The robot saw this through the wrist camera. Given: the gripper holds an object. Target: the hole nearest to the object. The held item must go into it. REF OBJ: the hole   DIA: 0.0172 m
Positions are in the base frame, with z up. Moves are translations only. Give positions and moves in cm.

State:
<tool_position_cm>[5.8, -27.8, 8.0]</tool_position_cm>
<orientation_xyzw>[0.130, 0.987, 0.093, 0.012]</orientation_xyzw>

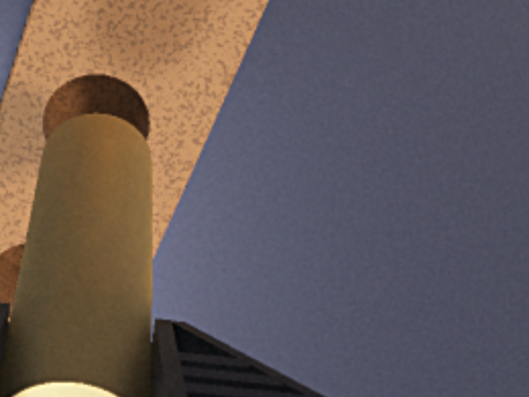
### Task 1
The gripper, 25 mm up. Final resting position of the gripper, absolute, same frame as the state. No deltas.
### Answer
[5.8, -27.8, 10.5]

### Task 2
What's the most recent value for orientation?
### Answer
[0.130, 0.987, 0.093, 0.012]
